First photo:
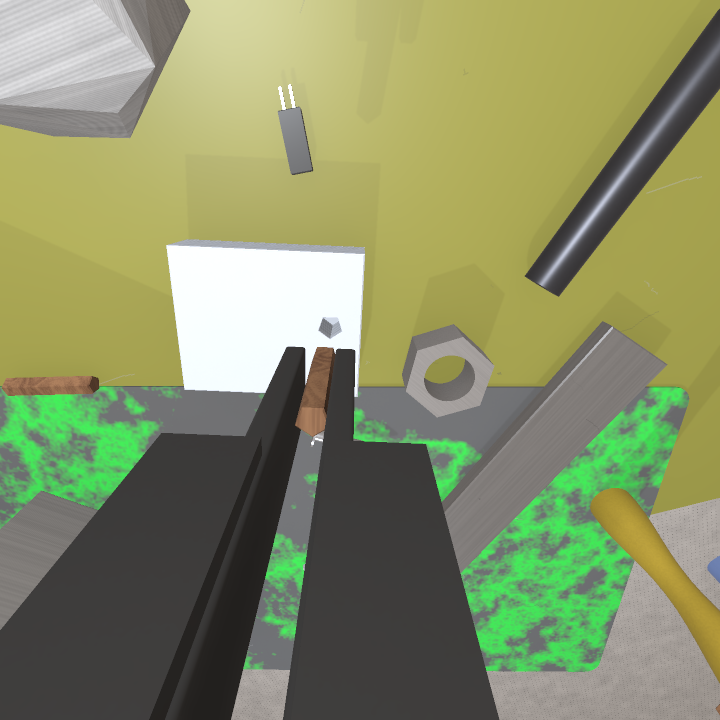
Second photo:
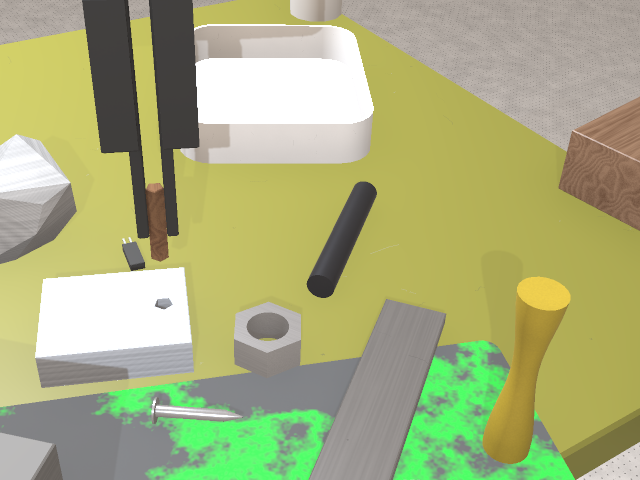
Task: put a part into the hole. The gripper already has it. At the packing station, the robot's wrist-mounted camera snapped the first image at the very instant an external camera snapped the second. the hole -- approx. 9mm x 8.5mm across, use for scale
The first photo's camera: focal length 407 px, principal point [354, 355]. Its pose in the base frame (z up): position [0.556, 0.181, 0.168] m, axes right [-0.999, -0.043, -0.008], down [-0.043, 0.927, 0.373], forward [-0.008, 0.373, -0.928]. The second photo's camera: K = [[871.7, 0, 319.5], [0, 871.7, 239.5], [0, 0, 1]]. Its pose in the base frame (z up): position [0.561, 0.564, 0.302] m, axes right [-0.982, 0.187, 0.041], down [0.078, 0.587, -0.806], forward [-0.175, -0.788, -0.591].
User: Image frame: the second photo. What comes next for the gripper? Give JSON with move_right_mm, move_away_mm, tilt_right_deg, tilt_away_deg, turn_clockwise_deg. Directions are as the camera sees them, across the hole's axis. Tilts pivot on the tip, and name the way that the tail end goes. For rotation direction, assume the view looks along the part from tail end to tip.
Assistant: {"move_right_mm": -0.2, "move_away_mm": 0.3, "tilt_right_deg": 0, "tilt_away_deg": 0, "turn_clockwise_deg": 0}
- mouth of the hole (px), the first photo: [330, 327]
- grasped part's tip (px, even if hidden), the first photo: [325, 356]
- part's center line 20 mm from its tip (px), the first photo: [319, 384]
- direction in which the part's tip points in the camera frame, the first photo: [0.00, -0.37, 0.93]
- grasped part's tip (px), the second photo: [160, 257]
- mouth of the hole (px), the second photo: [163, 303]
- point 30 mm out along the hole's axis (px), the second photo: [159, 254]
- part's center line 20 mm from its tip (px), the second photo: [157, 222]
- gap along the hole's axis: 29 mm
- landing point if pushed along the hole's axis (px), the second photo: [164, 303]
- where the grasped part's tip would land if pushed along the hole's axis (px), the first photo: [330, 328]
